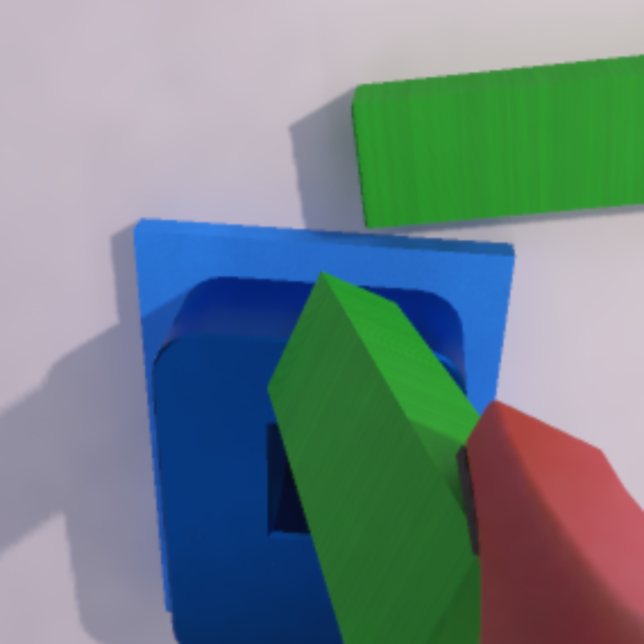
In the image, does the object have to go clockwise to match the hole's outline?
No.
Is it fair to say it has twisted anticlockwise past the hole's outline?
No
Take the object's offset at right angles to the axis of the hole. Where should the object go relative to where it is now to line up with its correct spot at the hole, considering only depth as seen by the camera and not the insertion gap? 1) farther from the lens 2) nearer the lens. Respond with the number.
1
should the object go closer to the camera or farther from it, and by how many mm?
farther from the camera, 36.1 mm
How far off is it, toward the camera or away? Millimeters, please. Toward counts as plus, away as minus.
+36.1 mm
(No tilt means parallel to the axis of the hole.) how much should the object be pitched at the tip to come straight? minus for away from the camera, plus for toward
+9°
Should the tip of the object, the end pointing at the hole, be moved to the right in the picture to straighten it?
Yes
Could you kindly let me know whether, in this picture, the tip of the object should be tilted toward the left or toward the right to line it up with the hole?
The tip should be tilted toward the right.
